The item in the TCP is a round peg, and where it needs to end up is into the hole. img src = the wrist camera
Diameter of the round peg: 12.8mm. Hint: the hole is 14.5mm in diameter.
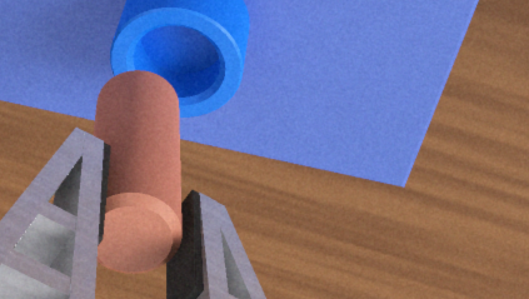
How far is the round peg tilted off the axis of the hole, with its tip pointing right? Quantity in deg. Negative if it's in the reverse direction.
-7
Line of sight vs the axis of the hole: 36 degrees
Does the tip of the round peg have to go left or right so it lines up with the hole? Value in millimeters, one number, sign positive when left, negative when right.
-4.3
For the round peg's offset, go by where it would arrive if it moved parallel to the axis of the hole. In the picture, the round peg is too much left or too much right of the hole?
Too much left
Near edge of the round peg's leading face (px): (144, 74)
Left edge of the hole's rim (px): (133, 54)
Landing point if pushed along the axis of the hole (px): (149, 62)
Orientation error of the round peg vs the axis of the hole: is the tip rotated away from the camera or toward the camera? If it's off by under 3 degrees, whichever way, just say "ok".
Away
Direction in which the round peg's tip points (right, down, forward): [0.00, -0.47, 0.88]
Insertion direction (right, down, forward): [0.15, -0.58, 0.80]
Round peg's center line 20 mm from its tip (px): (134, 174)
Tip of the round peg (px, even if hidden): (138, 102)
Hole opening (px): (175, 65)
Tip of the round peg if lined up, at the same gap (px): (165, 106)
